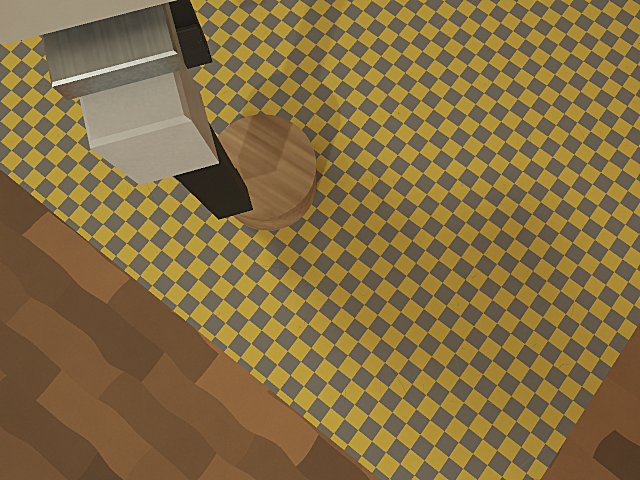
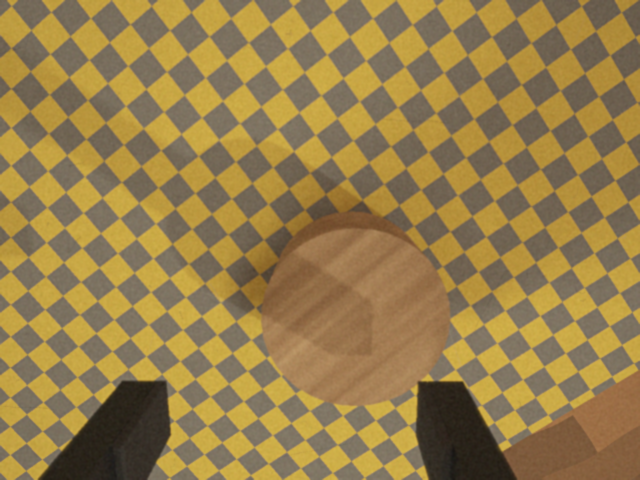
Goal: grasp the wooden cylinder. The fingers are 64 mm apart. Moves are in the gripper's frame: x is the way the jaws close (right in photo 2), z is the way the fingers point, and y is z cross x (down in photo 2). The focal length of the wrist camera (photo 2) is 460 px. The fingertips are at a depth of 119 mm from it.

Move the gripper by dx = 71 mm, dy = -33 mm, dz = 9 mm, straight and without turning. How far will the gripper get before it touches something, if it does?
All the way
